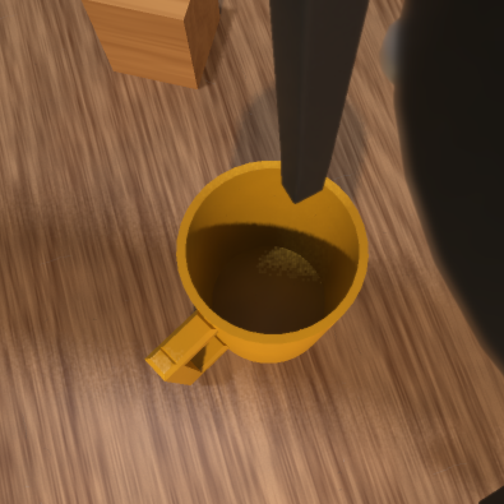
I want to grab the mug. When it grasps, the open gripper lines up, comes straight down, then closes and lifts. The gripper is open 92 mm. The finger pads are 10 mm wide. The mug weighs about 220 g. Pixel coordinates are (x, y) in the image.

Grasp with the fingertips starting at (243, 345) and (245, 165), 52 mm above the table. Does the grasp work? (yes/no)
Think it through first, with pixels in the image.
Way in: a finger hits the mug at (252, 340).
Answer: no
